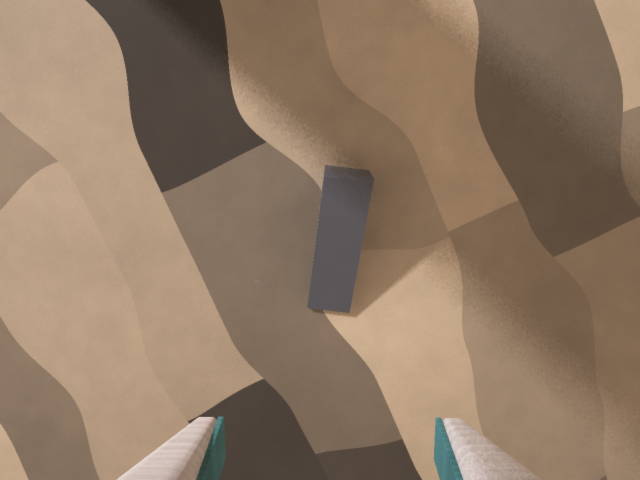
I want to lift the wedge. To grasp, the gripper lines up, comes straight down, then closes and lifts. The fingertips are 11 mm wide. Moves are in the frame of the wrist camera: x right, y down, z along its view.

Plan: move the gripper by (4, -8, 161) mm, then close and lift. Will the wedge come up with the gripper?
No.

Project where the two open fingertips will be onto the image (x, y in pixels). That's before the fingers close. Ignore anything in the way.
(283, 313) and (379, 313)

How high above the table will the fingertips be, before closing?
6 mm

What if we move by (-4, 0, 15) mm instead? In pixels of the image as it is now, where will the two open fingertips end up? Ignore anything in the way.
(220, 417) and (409, 418)

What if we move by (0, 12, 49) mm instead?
(250, 421) and (403, 422)
